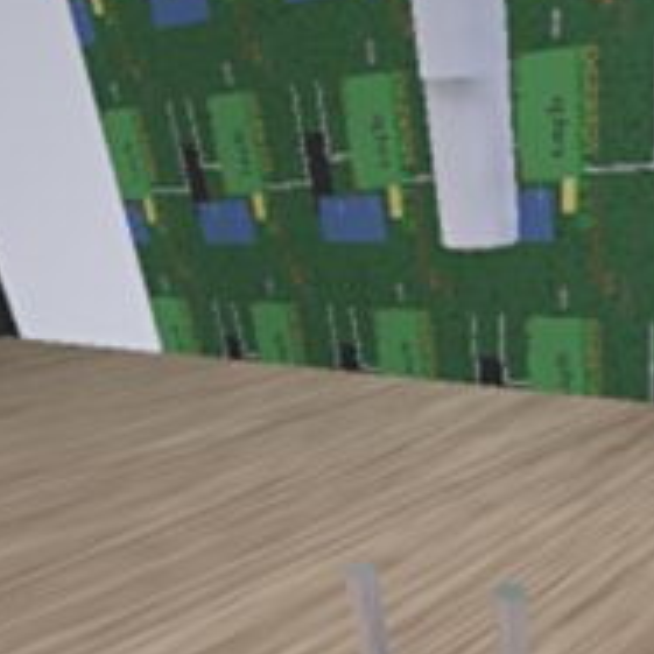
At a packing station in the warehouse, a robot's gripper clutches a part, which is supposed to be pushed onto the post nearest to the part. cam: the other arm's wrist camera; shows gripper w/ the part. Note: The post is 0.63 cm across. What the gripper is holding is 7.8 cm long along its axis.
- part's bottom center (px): (481, 241)
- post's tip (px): (509, 591)
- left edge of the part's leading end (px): (443, 244)
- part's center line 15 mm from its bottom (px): (469, 116)
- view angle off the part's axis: 81 degrees
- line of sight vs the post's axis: 64 degrees
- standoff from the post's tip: 57.0 mm
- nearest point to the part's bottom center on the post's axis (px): (484, 240)
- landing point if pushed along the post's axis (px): (507, 597)
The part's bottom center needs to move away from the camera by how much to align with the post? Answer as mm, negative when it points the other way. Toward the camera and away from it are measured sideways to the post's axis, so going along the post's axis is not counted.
2.2
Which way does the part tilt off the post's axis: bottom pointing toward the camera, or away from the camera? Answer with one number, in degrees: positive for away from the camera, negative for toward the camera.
6
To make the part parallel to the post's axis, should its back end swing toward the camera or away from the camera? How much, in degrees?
away, 6 degrees
